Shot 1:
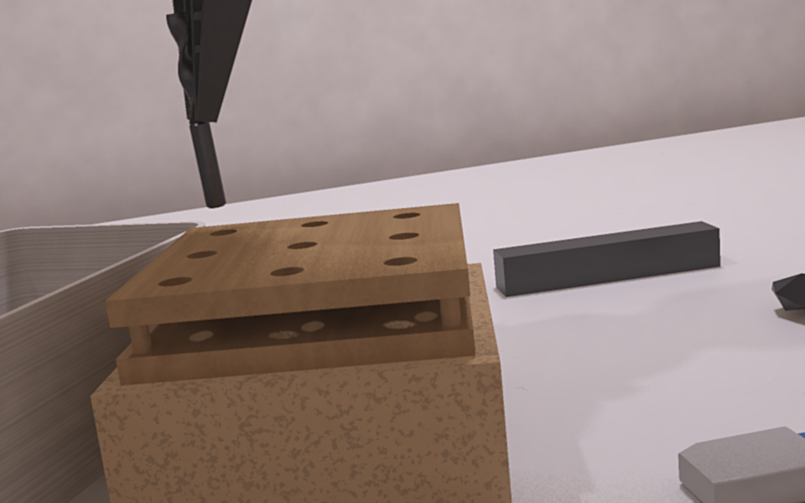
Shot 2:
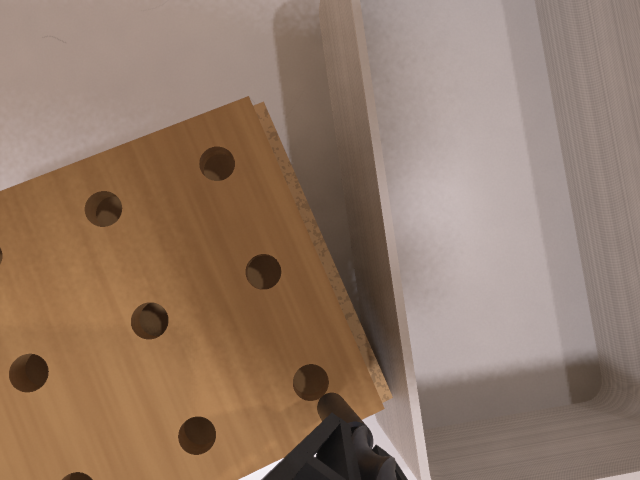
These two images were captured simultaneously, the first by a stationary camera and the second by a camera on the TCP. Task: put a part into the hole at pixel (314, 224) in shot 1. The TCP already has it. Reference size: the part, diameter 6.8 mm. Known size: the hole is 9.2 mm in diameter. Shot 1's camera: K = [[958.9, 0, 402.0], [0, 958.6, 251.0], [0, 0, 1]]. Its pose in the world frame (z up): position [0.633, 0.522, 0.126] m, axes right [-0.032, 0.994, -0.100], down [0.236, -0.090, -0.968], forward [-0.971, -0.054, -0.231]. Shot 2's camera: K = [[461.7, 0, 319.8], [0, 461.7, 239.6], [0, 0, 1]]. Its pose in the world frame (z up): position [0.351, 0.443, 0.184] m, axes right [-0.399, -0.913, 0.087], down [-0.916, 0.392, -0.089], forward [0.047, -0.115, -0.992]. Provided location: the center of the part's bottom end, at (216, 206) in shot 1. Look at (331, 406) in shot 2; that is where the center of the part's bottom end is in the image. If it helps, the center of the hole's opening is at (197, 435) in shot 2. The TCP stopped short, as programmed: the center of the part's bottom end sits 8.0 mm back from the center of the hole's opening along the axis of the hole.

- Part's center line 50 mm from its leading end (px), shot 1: (184, 56)
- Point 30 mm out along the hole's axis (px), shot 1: (303, 133)
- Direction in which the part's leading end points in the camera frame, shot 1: [0.16, 0.95, 0.26]
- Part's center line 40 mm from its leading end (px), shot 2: (370, 464)
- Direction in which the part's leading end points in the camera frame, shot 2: [-0.13, 0.14, 0.98]
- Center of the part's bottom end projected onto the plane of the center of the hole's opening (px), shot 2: (327, 398)
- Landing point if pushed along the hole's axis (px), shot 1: (220, 229)
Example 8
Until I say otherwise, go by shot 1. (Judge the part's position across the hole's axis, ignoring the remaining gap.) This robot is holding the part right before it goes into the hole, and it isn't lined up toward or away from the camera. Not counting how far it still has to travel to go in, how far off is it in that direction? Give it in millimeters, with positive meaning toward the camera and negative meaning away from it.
-12 mm
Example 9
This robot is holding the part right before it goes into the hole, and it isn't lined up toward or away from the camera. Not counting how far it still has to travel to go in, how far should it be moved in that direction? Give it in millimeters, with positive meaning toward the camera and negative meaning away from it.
+12 mm
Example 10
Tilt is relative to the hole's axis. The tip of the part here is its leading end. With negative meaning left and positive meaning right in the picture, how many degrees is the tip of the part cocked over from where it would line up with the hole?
3.4°
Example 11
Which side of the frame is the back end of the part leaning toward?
Left
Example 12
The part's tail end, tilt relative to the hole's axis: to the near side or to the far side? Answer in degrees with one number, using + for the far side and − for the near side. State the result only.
-1.0
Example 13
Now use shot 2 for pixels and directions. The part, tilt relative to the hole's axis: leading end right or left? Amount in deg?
Left, 1.9°
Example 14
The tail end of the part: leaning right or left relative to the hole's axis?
Right
